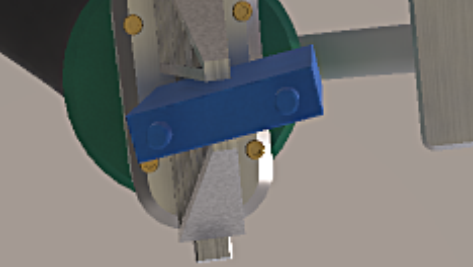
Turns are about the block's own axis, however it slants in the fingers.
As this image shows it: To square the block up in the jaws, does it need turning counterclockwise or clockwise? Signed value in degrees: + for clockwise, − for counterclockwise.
+9

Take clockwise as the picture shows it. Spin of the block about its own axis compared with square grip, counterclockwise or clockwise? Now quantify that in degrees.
counterclockwise, 9°

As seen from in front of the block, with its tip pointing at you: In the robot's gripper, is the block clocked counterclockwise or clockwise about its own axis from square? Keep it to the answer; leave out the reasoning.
counterclockwise
